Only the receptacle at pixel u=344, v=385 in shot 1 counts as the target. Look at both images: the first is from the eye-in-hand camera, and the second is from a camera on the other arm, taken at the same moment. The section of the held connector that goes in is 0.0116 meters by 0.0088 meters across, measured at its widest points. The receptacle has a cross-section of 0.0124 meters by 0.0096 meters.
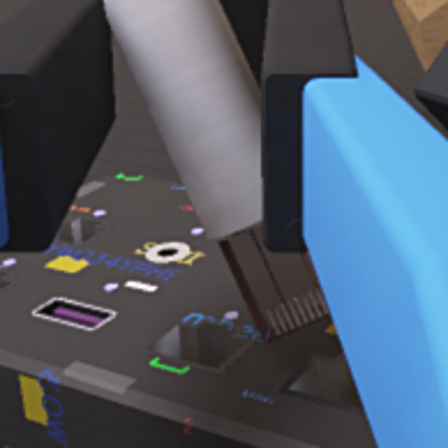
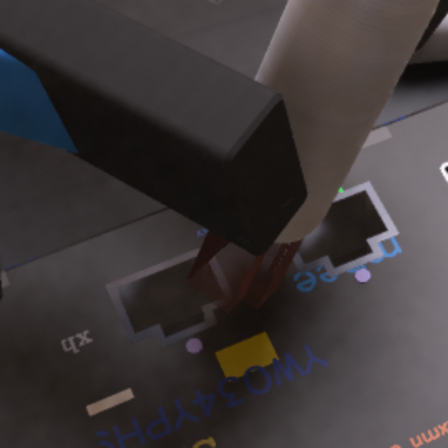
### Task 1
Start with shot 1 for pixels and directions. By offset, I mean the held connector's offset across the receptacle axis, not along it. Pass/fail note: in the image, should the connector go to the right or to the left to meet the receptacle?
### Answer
To the right
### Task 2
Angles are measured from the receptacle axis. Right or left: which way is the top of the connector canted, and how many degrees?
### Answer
Left, 20 degrees
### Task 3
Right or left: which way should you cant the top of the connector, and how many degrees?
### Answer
Right, 20 degrees
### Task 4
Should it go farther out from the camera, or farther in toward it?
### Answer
Farther in toward the camera, 7.5 mm.
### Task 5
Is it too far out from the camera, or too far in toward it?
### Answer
Too far out from the camera, 7.5 mm.
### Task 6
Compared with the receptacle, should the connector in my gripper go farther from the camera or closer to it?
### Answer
It should go closer to the camera.
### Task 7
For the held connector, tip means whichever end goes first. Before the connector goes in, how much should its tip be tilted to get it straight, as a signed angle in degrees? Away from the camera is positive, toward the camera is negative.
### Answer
+13°
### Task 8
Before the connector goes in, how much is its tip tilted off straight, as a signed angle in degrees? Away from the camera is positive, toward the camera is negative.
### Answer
-13°
